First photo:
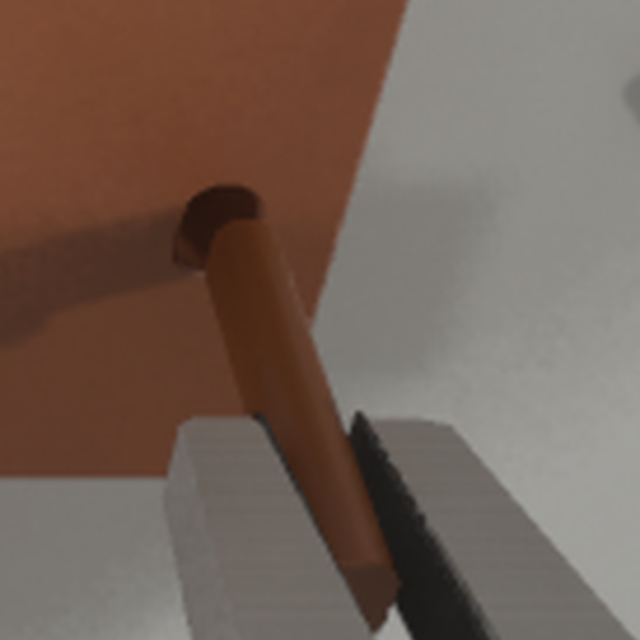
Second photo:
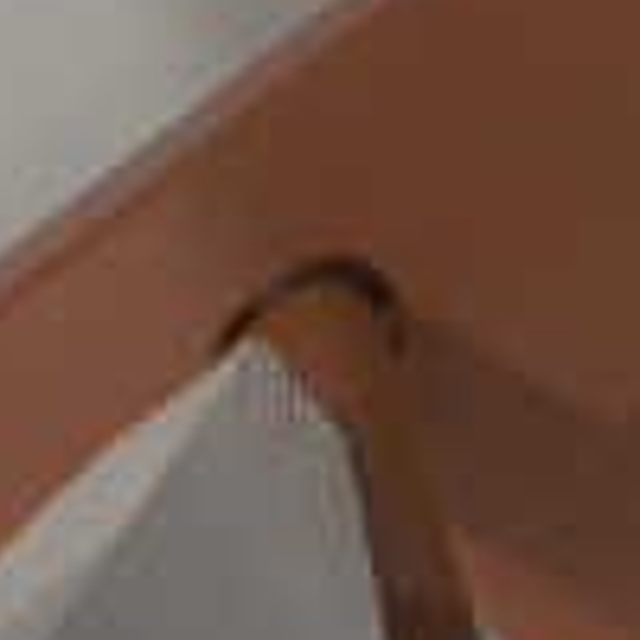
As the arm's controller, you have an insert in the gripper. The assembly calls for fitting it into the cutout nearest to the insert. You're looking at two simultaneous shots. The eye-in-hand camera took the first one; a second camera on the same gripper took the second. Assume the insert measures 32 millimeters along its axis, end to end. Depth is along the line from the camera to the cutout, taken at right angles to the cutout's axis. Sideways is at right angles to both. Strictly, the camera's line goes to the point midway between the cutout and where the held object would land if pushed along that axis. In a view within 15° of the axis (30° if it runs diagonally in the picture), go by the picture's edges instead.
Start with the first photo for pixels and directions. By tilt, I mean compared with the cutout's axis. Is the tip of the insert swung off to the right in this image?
Yes.
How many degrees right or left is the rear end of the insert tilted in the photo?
8° left.
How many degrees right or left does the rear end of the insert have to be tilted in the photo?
8° right.
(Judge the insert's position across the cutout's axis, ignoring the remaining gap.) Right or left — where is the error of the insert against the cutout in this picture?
Right
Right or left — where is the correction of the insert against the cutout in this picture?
Left
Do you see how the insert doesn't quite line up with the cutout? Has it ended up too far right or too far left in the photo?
It's ended up too far right.
